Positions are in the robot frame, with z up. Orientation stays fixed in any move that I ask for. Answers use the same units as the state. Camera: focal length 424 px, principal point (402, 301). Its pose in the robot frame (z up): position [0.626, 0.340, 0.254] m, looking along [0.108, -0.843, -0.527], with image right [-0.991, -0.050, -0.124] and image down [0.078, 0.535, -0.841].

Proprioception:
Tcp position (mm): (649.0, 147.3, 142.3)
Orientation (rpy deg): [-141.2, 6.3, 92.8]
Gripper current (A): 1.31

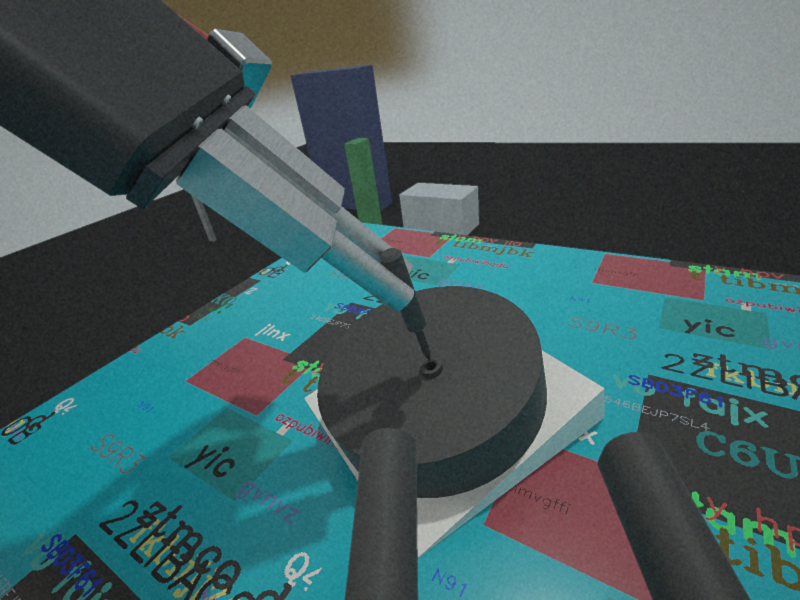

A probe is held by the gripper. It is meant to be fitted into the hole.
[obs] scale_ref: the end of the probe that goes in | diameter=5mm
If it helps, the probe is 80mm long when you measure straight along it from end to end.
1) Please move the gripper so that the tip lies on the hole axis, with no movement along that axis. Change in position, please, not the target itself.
(0.0, 2.5, -0.3)
